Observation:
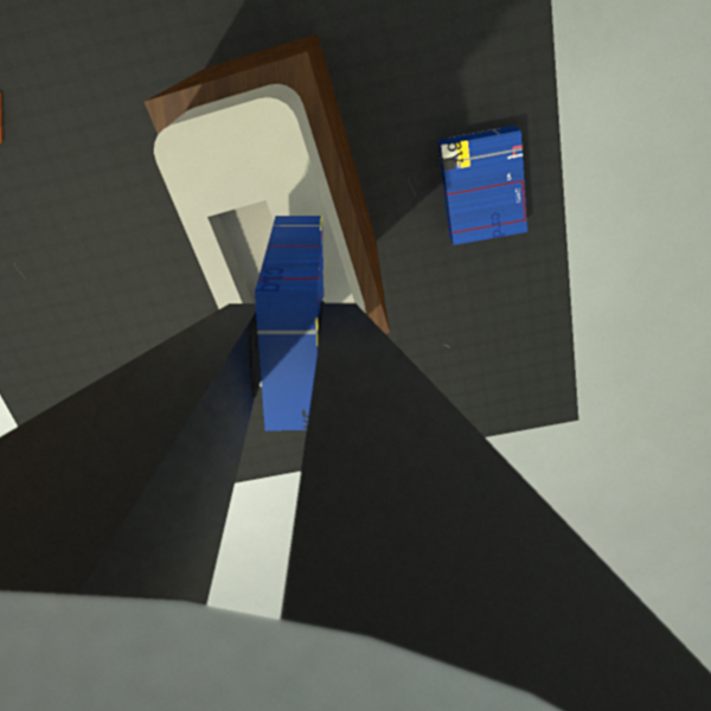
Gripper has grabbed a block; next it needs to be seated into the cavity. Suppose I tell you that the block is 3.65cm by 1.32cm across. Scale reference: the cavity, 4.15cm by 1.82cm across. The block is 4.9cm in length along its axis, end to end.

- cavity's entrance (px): [260, 271]
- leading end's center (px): [301, 275]
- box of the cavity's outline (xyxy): [207, 200, 309, 336]
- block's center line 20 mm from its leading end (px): [297, 306]
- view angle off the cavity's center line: 24°
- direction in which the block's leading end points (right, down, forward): [-0.03, -0.46, 0.89]
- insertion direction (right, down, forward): [-0.03, -0.45, 0.89]
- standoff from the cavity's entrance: 8.0 mm
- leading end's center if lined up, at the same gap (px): [257, 282]
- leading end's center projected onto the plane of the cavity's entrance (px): [302, 265]

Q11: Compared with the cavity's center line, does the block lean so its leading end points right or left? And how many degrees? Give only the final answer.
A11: 0°

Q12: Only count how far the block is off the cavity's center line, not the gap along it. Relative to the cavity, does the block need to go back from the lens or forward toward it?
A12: Back from the lens, 5.2 mm.

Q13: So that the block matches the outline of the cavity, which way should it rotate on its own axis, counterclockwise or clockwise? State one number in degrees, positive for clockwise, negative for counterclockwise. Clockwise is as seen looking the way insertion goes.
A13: -16

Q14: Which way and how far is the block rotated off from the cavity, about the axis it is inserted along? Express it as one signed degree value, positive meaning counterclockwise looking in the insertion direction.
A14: -16°

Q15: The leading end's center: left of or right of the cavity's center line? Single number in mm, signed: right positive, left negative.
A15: 12.0

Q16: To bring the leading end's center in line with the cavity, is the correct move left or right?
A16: left
